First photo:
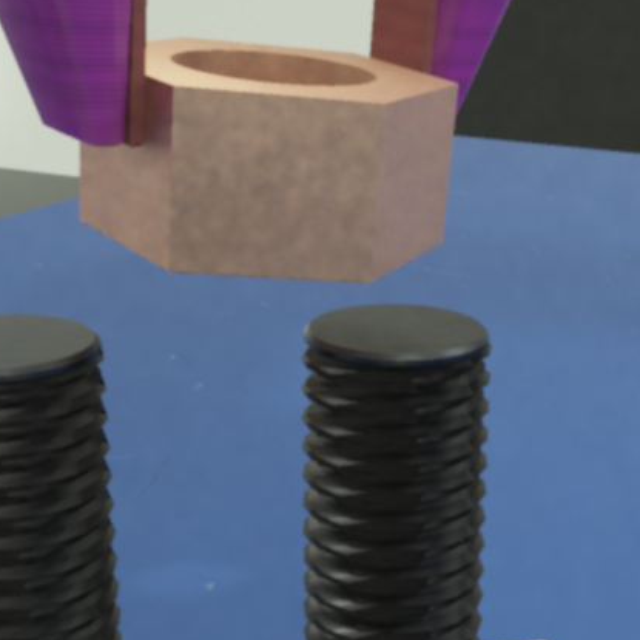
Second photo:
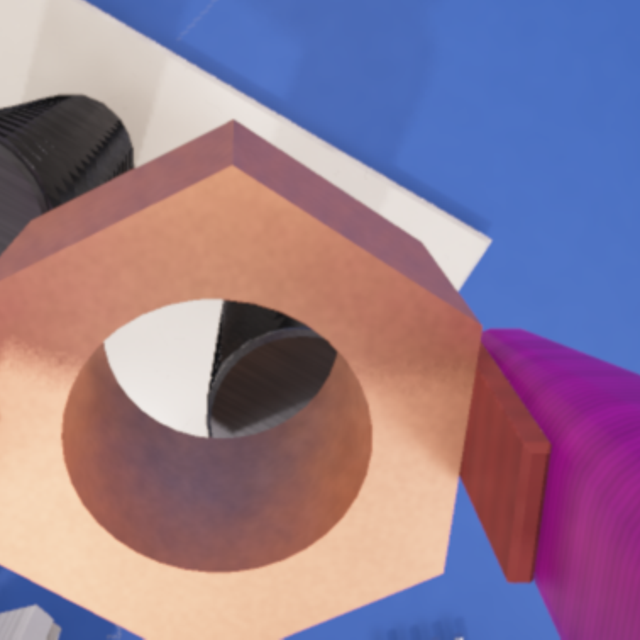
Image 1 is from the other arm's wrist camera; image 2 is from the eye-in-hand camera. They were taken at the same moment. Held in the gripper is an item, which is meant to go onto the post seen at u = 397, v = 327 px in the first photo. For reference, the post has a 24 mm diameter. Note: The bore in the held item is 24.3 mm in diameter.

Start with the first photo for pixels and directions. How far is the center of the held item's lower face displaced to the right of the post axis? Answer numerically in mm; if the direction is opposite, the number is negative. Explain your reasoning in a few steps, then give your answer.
Leading end at (266, 234), post at (397, 327)
Gap along the axis ≈ 10.1 mm
Pushed straight on, it lands at (267, 312)
Its miss has a component of 129.5 px to the left
Scale that way ≈ 8.04 px/mm
Offset = 129.5 / 8.04 = 16.1 mm
Answer: -16.1

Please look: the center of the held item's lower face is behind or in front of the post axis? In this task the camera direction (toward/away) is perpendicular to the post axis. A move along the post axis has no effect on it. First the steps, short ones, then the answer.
The first photo: leading end at (266, 234), post at (397, 327)
The second photo: leading end at (221, 334), post at (302, 422)
Let g be the gap along the axis, d the offset away from the first photo's camera, and s the offset to the right in the first photo
s ≈ -16.1 mm
In the first photo it looks 11.2 mm out along the axis: 0.96 g + 0.28 d + 0.01 s = 11.2
In the second photo it looks -9.5 mm out along the axis: 0.45 g - 0.64 d + 0.62 s = -9.5
Solving: g = 10.0 mm, d = 6.3 mm
Answer: Behind

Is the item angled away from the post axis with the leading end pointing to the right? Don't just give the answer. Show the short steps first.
Leading end at (266, 234)
20 mm back along its center line: (274, 70)
If it were straight, that would be at (263, 68)
The difference has a component of 11.8 px to the right
At about 8.52 px/mm, that's 11.8 / 8.52 = 1.4 mm
Its rear end leans asin(1.4 / 20) = 4° that way, so its leading end points to the left
Answer: No

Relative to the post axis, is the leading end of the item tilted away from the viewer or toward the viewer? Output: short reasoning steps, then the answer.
Leading end at (266, 234)
20 mm back along its center line: (274, 70)
If it were straight, that would be at (263, 68)
The difference has a component of 0.7 px toward the viewer
At about 0.98 px/mm, that's 0.7 / 0.98 = 0.7 mm
Its rear end leans asin(0.7 / 20) = 2° that way, so its leading end points away from the viewer
Answer: Away
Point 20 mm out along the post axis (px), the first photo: (399, 165)
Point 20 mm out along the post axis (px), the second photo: (312, 520)
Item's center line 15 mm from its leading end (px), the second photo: (218, 408)
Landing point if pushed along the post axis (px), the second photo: (226, 302)

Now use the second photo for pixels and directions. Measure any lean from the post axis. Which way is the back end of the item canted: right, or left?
It's canted right.

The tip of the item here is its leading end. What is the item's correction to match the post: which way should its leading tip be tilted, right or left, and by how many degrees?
Right, 2 degrees
